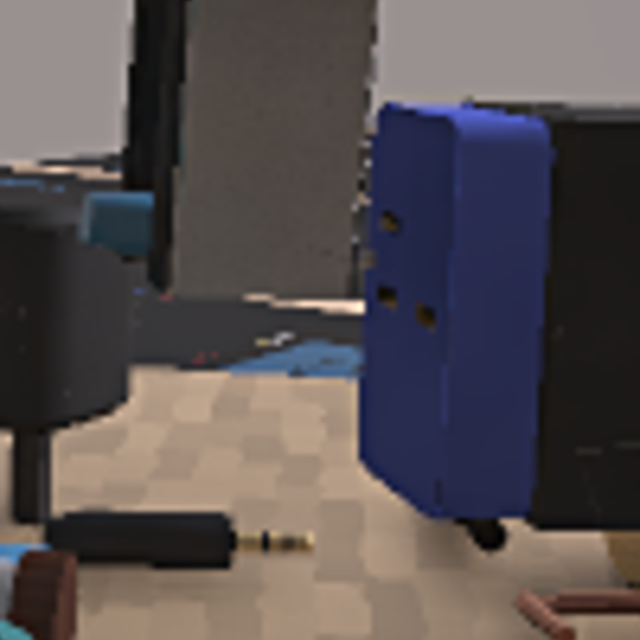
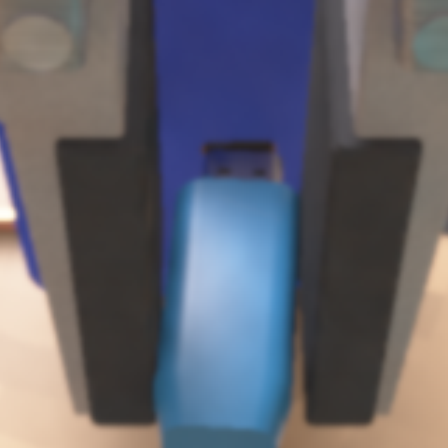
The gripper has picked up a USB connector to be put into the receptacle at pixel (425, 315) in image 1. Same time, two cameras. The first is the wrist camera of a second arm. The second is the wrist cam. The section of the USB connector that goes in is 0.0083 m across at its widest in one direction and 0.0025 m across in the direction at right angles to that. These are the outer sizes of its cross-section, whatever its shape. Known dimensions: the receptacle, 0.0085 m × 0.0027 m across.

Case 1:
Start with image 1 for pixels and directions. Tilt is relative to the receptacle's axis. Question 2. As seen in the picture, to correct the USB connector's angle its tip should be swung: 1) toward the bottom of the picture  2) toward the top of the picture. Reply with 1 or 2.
2

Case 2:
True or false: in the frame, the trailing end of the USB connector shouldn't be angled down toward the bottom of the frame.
False

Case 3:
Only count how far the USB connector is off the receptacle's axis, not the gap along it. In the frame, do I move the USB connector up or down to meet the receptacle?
down

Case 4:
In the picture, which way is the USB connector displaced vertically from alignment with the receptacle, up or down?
Up

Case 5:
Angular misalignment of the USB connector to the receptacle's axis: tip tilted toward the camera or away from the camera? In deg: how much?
toward, 3°

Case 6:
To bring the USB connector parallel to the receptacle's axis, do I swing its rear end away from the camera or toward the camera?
toward

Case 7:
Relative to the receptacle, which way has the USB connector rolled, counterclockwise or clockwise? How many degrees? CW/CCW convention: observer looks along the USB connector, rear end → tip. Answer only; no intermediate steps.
clockwise, 2°

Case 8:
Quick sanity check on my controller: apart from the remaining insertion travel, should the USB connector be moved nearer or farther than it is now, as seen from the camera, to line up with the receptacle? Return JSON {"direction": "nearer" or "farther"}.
{"direction": "farther"}
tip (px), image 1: [368, 257]
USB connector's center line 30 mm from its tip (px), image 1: [147, 225]
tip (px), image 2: [243, 159]
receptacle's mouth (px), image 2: [238, 149]
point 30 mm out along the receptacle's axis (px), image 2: [241, 372]
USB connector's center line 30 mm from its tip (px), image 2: [224, 379]
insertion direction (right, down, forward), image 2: [0.00, -0.90, 0.43]
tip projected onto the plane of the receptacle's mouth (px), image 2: [242, 97]
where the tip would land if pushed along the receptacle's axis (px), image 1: [430, 257]

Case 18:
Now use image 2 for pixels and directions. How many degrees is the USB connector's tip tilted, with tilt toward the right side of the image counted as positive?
4°
